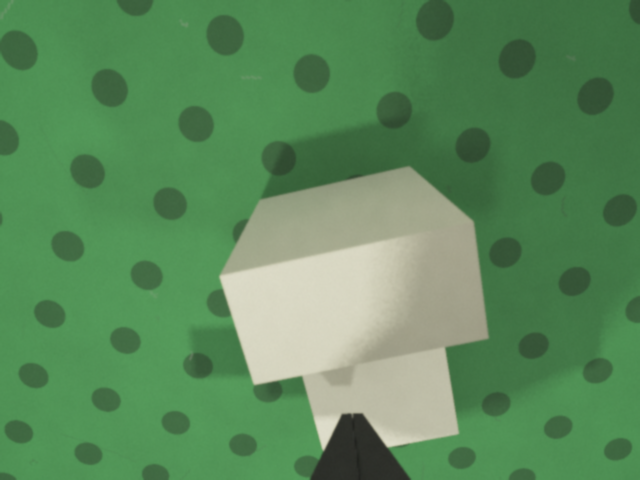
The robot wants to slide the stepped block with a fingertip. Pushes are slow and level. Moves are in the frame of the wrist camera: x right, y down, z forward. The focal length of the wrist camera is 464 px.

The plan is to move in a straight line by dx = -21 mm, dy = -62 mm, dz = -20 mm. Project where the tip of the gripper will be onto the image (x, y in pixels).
[281, 233]

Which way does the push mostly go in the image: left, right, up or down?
up

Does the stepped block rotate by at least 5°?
Yes

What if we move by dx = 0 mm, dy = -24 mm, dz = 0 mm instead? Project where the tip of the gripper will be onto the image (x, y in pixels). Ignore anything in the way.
[352, 352]

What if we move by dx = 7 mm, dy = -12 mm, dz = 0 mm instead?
[375, 387]
